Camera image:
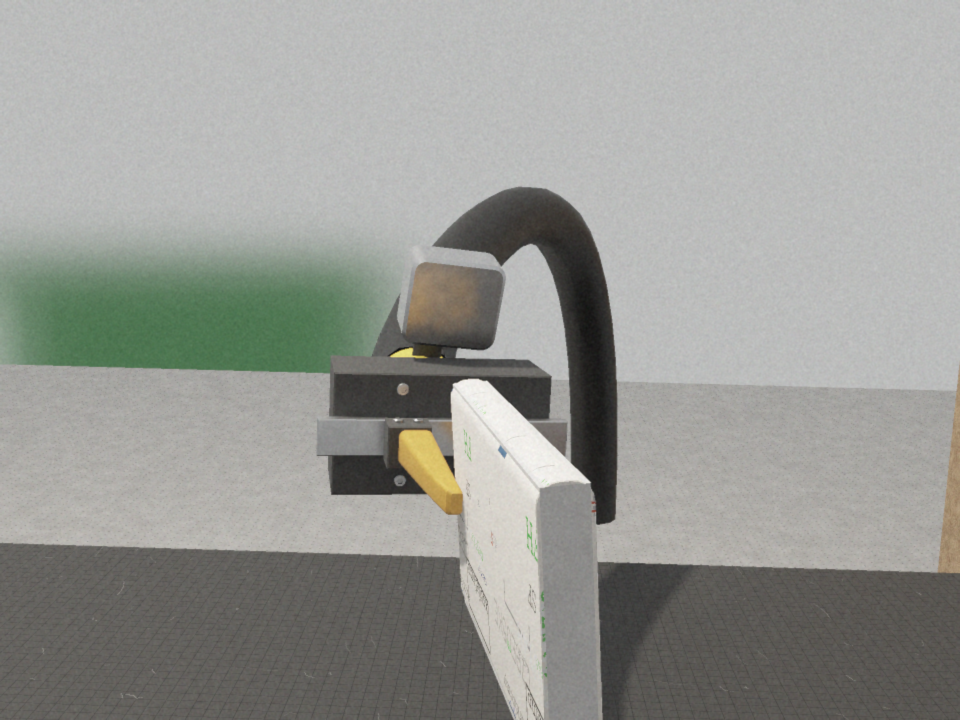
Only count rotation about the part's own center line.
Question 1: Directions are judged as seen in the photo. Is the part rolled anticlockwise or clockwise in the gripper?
Anticlockwise

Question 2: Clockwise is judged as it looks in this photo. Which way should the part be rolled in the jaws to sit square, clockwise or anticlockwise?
Clockwise

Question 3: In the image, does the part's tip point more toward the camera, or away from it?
Toward
